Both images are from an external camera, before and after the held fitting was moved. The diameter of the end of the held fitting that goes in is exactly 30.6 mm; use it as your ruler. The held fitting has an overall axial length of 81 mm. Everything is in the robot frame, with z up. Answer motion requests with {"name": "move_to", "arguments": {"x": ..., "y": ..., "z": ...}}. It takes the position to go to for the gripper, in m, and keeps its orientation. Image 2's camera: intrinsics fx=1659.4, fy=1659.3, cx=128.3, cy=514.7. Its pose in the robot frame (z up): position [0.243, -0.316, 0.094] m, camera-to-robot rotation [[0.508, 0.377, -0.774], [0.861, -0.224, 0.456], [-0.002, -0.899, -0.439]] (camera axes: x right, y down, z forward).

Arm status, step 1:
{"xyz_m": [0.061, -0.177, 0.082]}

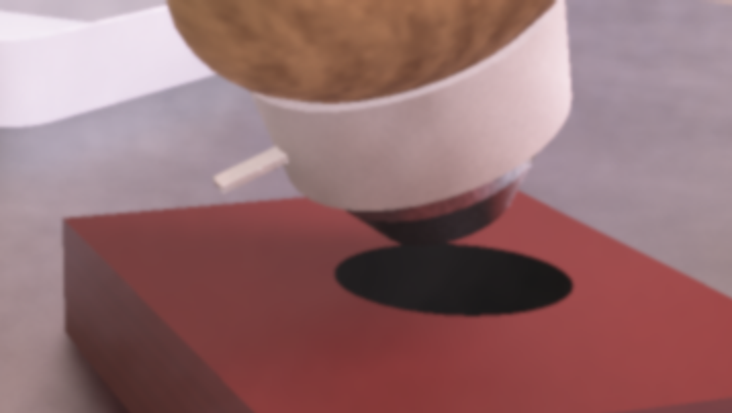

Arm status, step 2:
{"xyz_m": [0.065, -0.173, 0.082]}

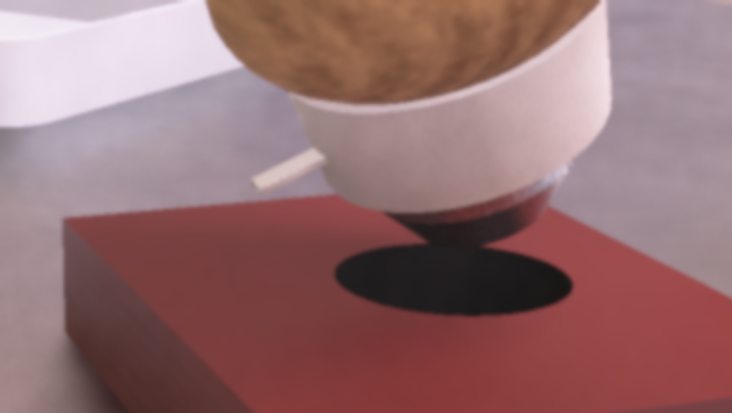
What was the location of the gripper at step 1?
[0.061, -0.177, 0.082]
